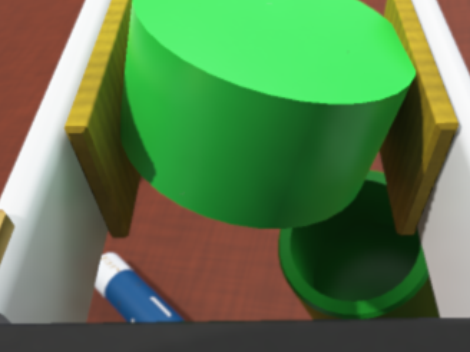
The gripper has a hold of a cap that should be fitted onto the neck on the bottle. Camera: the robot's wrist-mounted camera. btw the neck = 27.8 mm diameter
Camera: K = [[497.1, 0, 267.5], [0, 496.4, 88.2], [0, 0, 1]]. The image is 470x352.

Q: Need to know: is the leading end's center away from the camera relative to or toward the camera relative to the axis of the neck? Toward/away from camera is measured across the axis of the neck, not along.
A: away

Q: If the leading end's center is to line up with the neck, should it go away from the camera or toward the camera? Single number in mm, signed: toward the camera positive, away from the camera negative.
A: 3.4

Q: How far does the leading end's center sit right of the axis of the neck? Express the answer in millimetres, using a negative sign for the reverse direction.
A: -7.7

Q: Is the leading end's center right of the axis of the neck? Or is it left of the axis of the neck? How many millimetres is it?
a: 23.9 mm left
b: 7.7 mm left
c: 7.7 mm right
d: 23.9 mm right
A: b

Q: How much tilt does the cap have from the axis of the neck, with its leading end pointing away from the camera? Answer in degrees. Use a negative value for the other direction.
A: -1

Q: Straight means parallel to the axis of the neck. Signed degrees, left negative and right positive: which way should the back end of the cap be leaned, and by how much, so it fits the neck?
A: -35°

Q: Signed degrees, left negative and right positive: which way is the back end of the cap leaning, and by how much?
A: +35°
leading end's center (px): (246, 132)
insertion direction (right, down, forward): [0.32, 0.68, 0.66]
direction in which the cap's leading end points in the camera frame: [-0.24, 0.81, 0.53]
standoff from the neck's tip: 30.5 mm
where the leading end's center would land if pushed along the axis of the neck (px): (306, 238)
